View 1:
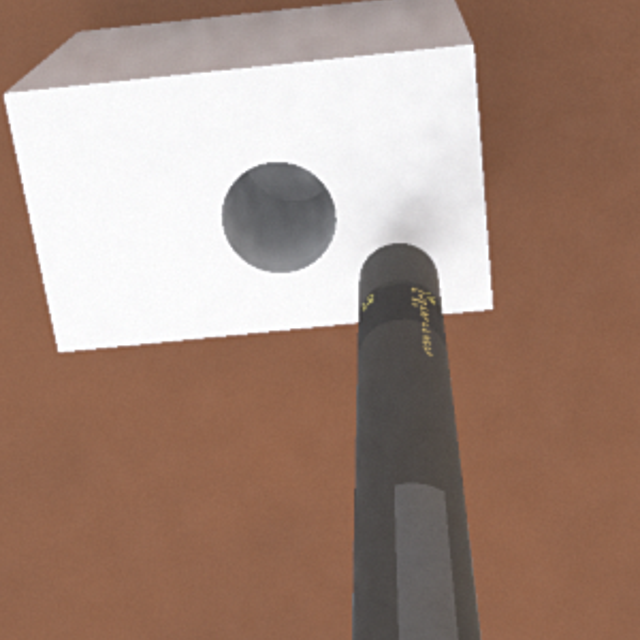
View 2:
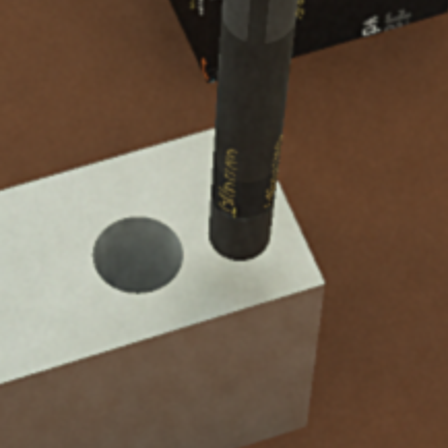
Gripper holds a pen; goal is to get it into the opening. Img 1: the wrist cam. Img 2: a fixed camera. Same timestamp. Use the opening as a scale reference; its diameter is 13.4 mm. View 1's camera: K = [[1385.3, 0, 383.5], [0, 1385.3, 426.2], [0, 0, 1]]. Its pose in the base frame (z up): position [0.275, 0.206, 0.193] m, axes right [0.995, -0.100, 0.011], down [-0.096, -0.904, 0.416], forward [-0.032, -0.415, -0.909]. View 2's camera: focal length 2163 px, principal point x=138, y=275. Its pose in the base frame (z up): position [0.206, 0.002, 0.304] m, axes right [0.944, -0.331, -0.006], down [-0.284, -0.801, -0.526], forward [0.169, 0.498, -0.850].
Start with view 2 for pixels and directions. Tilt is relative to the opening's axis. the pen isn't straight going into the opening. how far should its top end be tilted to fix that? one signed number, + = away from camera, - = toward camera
+3°

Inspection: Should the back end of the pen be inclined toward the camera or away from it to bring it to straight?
The back end should be inclined 3° away from the camera.

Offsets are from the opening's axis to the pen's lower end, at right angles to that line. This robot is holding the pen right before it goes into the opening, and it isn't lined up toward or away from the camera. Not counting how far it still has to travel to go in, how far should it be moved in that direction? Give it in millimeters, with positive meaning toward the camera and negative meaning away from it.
-1.0 mm

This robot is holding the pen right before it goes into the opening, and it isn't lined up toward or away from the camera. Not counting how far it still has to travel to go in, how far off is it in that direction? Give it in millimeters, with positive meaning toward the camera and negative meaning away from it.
+1.0 mm
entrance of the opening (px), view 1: x=279, y=218
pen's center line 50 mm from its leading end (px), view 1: x=409, y=504
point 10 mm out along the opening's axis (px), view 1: x=273, y=244
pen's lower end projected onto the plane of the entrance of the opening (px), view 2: x=237, y=263
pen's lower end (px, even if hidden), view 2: x=239, y=237

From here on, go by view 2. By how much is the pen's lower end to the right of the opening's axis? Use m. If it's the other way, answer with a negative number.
0.0146

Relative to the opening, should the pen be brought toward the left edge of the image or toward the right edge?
It should be brought toward the left edge.
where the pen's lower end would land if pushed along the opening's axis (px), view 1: x=397, y=258
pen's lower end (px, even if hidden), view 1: x=398, y=277
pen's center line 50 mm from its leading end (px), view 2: x=257, y=33

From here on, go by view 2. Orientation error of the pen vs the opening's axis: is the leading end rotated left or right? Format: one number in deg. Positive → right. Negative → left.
-1
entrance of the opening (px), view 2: x=137, y=254
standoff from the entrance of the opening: 0.0070 m
